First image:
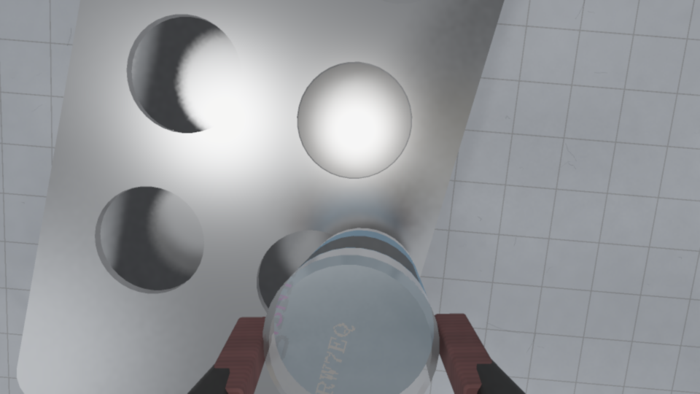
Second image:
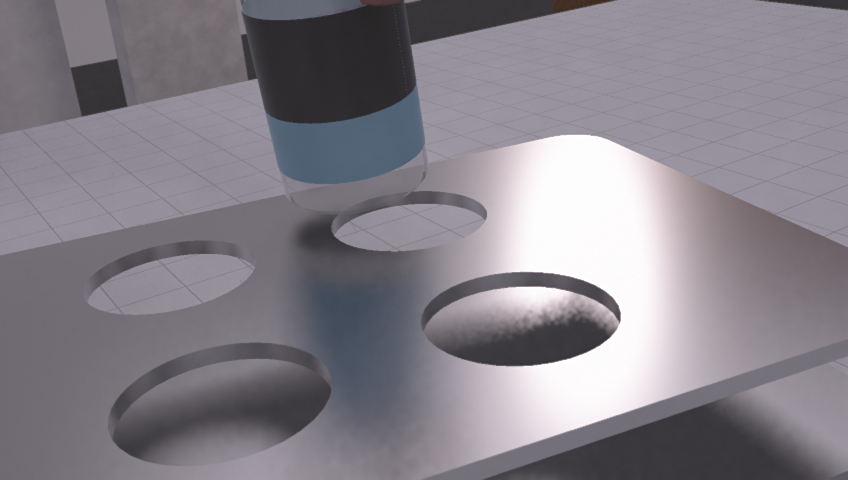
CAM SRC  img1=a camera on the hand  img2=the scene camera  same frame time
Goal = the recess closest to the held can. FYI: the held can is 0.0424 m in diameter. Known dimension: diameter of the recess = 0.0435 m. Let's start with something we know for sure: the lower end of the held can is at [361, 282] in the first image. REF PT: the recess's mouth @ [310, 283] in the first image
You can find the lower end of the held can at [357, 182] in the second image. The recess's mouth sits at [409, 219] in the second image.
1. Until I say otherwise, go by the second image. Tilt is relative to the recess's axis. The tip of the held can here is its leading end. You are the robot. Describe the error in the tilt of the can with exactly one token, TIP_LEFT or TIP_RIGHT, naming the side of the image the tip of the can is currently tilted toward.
TIP_RIGHT
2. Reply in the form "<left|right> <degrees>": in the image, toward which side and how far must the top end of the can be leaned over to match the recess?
right 4
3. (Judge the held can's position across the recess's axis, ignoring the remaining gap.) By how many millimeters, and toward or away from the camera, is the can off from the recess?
15 mm away from the camera.
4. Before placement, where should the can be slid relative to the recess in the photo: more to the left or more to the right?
It should be slid more to the right.
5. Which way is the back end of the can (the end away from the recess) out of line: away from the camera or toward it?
Toward it
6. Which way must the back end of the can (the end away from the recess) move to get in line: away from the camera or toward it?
Away from the camera
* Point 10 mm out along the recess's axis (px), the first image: [308, 292]
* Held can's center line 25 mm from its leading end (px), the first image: [358, 299]
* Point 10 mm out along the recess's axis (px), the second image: [405, 185]
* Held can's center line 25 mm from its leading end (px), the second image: [342, 101]
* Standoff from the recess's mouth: 7 mm
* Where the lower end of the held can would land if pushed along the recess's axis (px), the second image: [360, 204]
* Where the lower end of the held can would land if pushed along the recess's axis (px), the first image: [361, 277]
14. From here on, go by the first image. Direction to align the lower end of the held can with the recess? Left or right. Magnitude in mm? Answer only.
20 mm left
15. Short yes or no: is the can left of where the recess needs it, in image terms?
No
